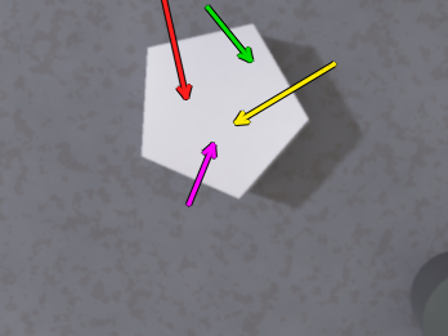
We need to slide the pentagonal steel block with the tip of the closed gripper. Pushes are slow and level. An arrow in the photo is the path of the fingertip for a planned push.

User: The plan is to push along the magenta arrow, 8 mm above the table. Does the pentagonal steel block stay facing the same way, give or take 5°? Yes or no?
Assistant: Yes
